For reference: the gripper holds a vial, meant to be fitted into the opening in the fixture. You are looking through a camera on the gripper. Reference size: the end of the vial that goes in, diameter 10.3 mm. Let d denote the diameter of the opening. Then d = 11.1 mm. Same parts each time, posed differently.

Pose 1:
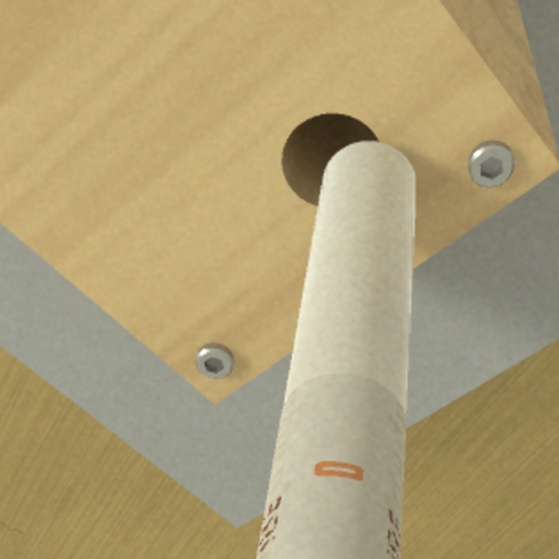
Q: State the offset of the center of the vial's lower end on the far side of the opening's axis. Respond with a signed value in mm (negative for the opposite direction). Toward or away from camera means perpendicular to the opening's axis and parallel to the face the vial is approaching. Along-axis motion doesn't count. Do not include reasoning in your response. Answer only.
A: 2

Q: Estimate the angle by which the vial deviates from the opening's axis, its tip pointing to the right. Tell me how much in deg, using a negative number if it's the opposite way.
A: 3

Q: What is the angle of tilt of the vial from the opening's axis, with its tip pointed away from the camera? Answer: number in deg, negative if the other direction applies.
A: 0

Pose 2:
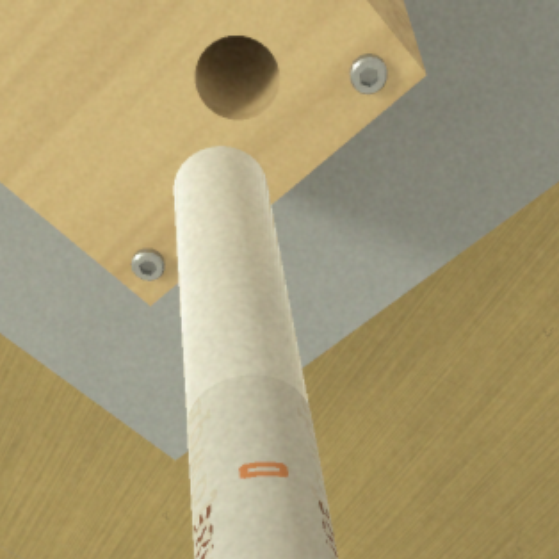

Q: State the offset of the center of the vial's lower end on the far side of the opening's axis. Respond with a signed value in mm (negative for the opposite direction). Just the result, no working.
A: -1

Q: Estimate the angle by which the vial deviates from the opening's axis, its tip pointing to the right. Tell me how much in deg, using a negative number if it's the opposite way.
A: -4

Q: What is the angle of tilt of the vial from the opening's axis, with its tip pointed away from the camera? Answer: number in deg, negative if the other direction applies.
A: 0

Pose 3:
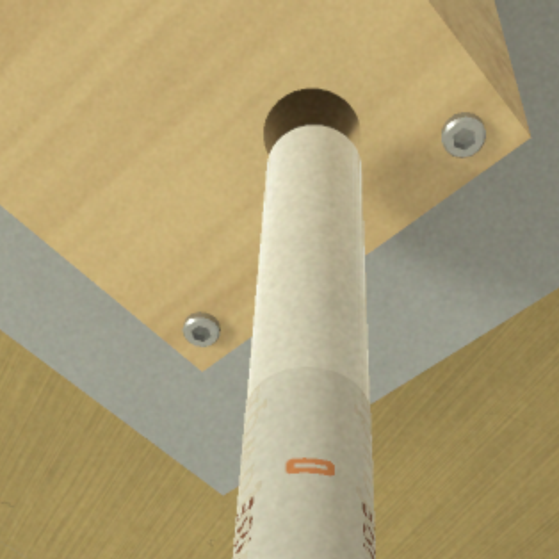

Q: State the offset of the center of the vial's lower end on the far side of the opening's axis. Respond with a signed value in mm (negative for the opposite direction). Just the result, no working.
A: 0

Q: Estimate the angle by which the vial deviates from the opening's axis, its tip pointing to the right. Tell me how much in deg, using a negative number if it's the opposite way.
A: 0

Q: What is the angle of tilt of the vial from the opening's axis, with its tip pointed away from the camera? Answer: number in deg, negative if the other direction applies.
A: 0
